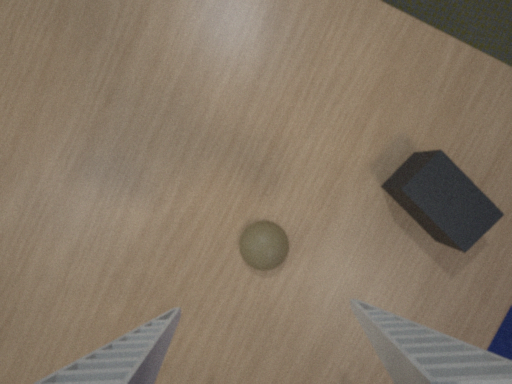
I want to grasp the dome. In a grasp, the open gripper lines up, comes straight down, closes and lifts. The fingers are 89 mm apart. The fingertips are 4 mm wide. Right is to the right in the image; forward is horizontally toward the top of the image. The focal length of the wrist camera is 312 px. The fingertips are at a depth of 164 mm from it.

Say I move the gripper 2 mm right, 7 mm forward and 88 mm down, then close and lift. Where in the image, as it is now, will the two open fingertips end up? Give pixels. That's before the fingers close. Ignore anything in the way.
(208, 253) and (319, 248)

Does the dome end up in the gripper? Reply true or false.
false

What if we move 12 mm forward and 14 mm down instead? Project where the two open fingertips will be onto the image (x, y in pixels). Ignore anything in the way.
(186, 279) and (342, 272)

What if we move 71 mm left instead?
(45, 311) and (215, 303)

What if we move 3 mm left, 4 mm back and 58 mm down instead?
(195, 280) and (320, 274)

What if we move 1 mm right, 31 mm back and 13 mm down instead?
(188, 354) and (343, 346)

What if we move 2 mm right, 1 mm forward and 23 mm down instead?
(193, 293) and (342, 286)

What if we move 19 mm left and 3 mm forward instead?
(145, 305) and (314, 297)

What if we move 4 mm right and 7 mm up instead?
(185, 317) and (361, 309)

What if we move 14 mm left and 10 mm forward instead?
(153, 292) and (323, 284)
